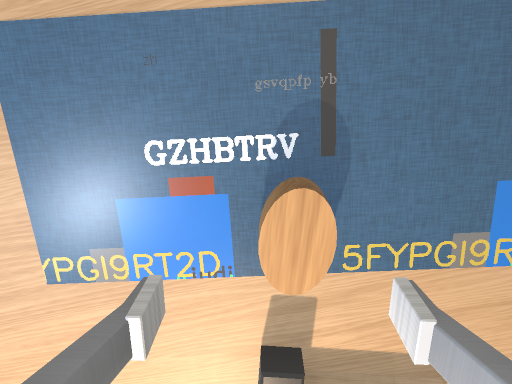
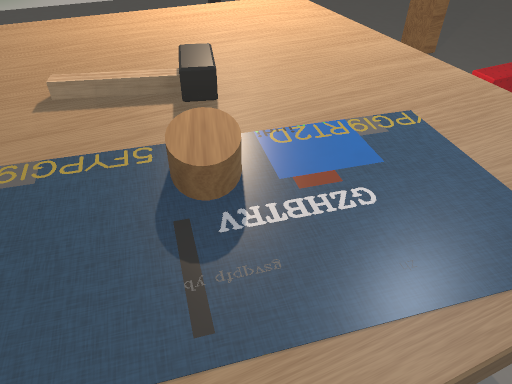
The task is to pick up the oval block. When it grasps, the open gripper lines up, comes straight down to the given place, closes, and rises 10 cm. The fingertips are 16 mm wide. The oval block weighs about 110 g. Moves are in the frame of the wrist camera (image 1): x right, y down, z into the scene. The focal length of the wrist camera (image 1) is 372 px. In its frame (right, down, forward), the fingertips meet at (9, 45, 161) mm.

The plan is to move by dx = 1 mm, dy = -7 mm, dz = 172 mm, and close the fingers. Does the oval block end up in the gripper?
No.

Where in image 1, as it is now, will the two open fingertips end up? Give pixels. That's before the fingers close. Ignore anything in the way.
(212, 234) and (322, 235)
